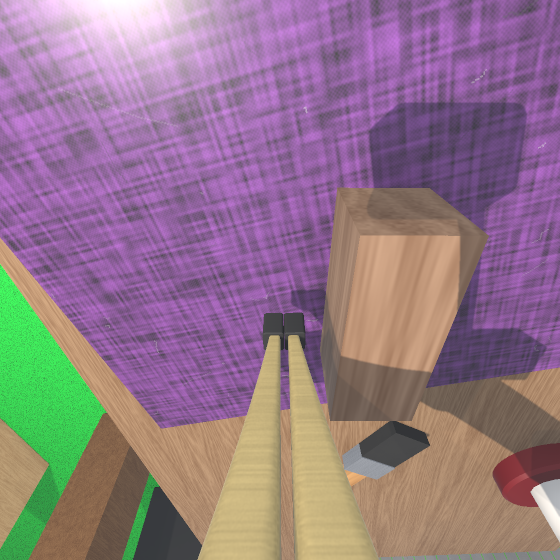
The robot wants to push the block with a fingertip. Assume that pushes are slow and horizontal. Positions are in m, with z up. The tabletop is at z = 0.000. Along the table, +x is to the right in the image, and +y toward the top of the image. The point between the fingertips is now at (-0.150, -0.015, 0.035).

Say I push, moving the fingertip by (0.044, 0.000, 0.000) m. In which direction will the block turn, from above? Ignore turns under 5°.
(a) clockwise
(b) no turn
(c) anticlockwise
b

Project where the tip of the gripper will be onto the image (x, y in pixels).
(369, 320)

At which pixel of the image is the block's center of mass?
(376, 311)
